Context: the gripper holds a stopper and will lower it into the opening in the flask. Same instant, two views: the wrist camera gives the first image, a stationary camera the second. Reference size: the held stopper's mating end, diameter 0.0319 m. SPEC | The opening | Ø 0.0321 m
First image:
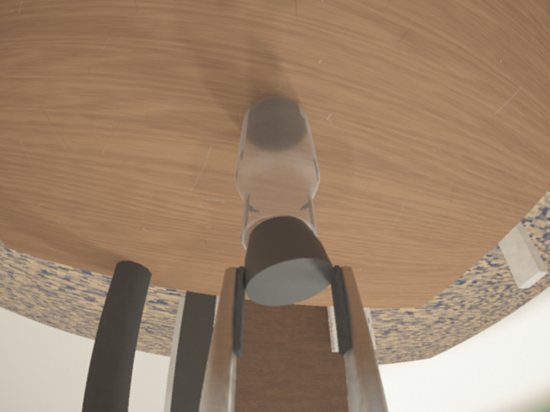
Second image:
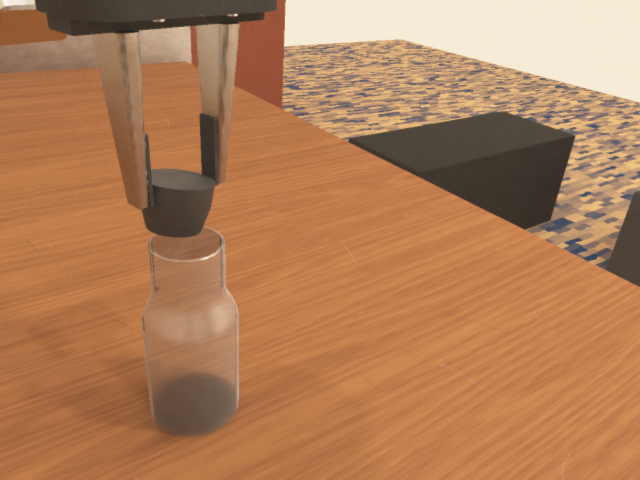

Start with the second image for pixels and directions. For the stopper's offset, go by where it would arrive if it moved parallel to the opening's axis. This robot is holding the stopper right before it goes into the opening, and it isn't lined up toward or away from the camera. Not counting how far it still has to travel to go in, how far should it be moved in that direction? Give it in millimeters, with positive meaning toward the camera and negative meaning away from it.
+6.5 mm
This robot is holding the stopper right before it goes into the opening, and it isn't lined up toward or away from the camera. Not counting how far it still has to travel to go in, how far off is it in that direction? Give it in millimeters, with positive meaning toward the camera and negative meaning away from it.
-6.5 mm
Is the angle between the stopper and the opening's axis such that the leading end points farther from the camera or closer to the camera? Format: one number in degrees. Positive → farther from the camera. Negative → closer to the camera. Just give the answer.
-7
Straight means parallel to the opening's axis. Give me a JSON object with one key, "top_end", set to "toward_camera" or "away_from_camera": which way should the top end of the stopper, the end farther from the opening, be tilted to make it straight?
{"top_end": "toward_camera"}
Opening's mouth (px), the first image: (279, 240)
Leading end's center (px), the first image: (278, 237)
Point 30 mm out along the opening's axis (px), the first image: (280, 301)
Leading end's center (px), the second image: (173, 227)
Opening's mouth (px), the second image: (186, 241)
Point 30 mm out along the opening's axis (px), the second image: (183, 181)
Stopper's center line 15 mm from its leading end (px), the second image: (176, 196)
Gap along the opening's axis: 4.4 mm
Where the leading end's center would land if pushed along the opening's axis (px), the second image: (174, 235)
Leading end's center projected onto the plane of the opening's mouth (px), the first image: (278, 228)
